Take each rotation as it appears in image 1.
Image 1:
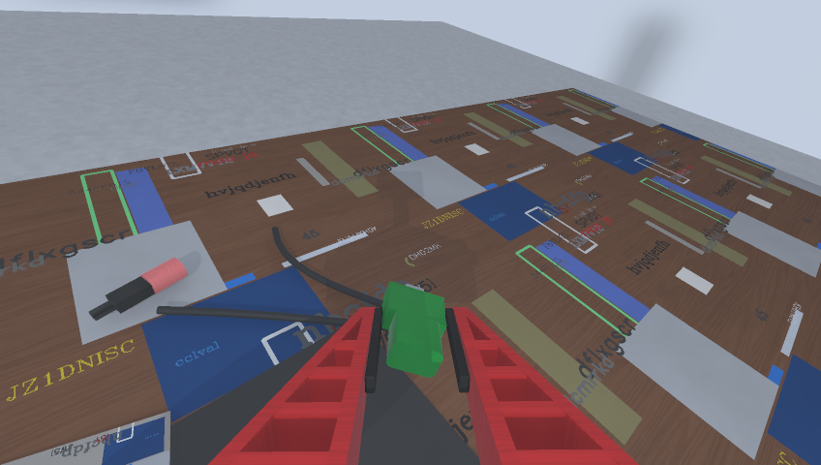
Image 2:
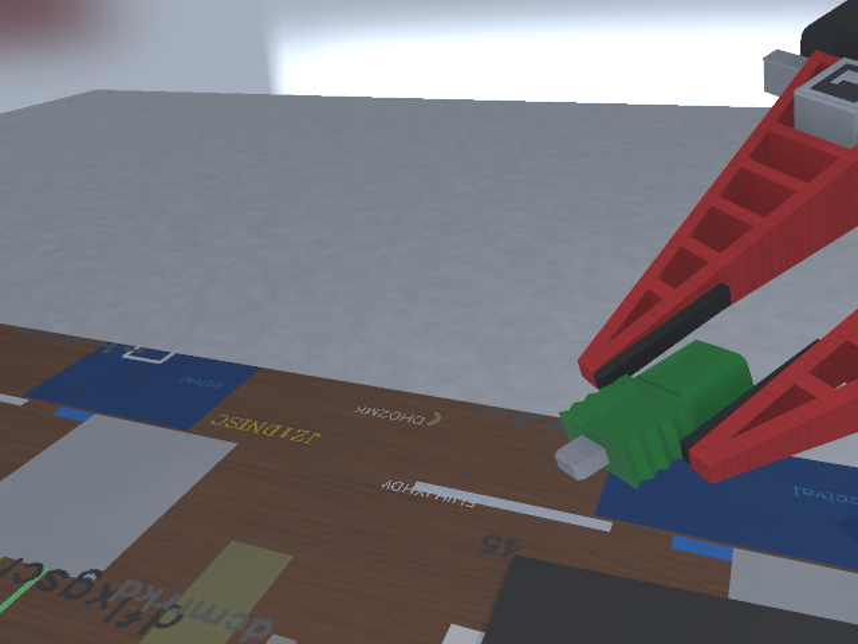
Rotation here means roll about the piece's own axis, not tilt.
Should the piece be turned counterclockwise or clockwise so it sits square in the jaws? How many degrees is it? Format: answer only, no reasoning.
19 degrees counterclockwise
